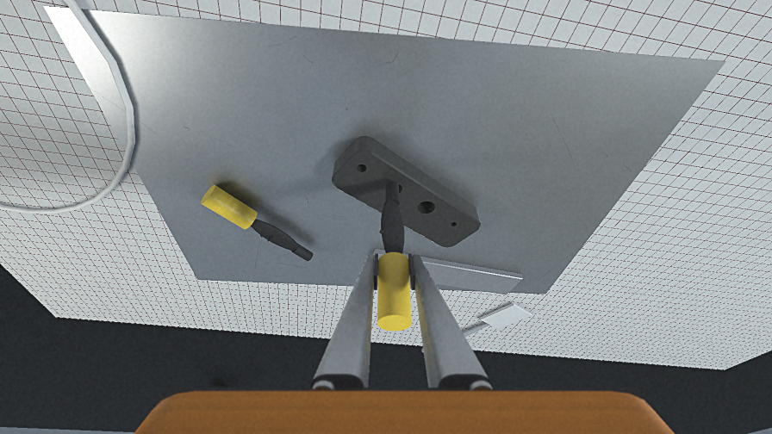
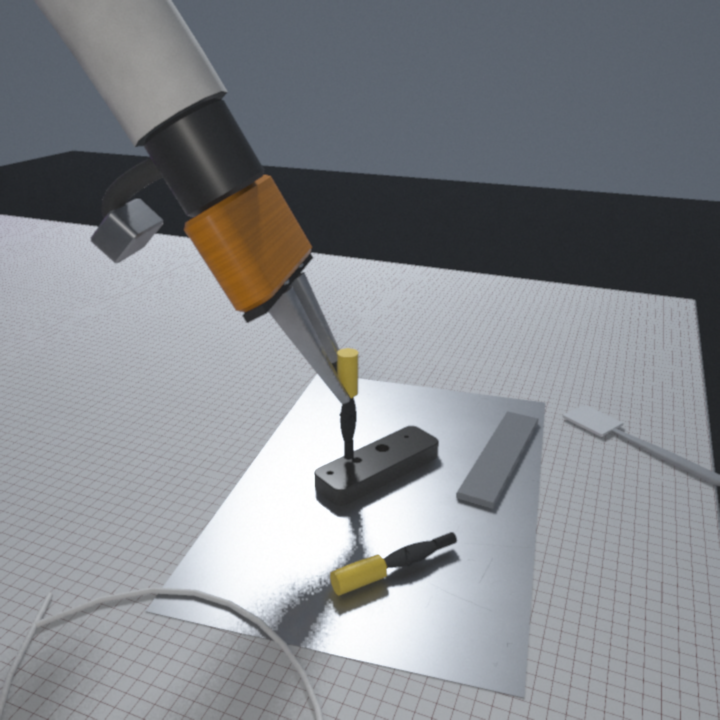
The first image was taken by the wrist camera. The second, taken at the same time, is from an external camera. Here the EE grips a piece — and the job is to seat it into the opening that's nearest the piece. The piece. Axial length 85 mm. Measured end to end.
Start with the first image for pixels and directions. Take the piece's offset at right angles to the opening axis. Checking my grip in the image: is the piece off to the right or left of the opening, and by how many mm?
Left, 2 mm
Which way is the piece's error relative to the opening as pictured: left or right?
Left
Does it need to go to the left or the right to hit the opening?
right
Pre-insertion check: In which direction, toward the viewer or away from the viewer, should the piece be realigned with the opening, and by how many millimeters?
Away from the viewer, 6 mm
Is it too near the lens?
Yes
